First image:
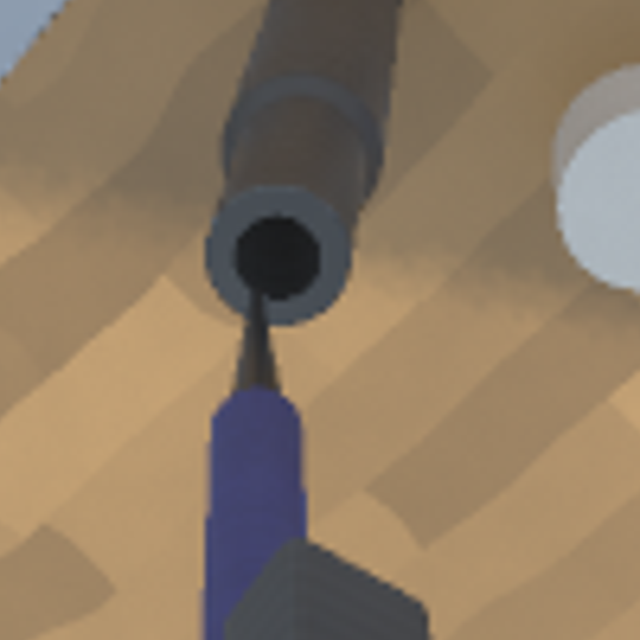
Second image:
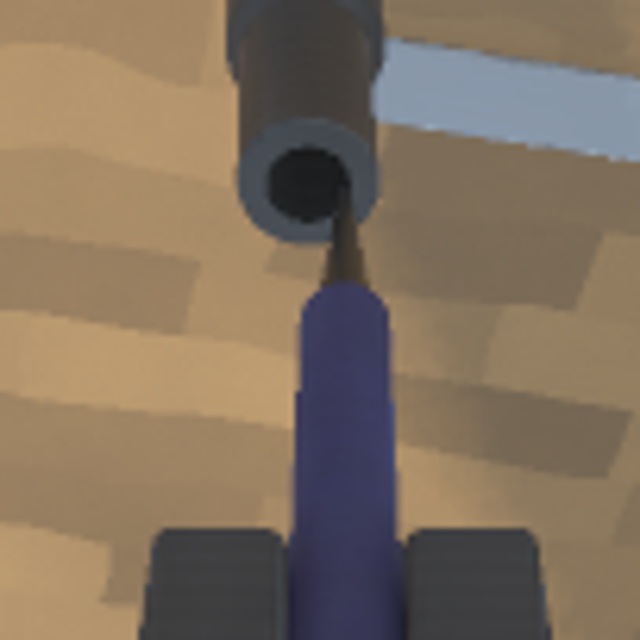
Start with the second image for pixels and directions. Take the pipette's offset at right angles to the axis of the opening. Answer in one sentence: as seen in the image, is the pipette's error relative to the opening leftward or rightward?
Its error is rightward.

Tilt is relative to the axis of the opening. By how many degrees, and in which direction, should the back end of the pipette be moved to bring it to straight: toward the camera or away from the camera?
6°, away from the camera

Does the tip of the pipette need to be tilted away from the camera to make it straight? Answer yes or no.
no
